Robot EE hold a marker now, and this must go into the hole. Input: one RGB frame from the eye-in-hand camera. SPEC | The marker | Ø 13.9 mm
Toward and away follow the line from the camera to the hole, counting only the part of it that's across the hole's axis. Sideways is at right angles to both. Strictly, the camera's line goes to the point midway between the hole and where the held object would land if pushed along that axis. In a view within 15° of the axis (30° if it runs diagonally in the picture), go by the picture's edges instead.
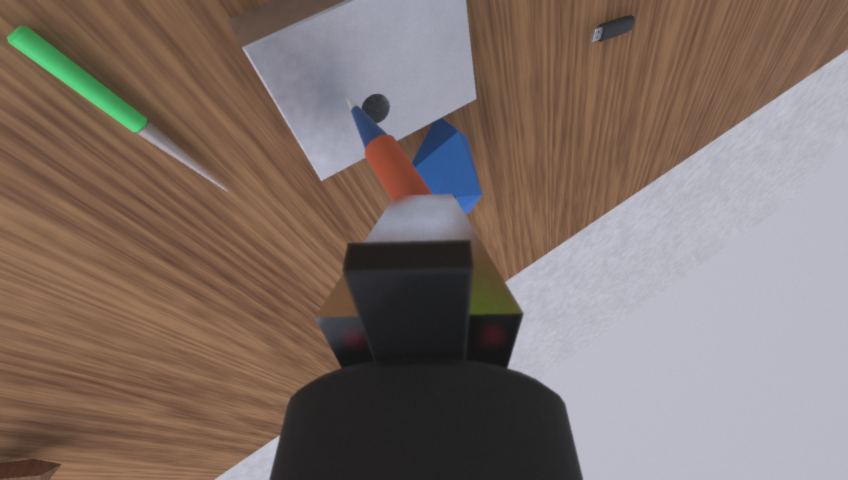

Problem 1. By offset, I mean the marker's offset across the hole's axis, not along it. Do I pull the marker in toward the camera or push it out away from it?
Push it out away from the camera, 14.5 mm.
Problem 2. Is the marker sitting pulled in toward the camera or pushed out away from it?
Pulled in toward the camera, 14.5 mm.
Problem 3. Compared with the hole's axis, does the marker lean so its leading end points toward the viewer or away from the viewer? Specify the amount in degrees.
toward, 15 degrees
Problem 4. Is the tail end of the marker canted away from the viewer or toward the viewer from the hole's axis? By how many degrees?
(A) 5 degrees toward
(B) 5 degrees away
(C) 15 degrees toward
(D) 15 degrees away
D
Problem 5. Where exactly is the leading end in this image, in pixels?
(347, 98)
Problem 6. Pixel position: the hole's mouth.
(375, 109)
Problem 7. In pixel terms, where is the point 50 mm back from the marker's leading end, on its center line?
(403, 183)
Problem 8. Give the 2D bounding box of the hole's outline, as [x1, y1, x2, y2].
[361, 93, 389, 123]
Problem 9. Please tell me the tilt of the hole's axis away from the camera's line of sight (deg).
33 degrees
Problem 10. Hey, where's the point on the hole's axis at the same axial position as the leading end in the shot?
(377, 110)
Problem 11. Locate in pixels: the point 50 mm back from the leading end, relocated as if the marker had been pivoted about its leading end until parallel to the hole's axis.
(398, 157)
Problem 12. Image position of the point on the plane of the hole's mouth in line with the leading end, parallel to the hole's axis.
(346, 96)
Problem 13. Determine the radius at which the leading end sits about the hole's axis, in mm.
15.7 mm
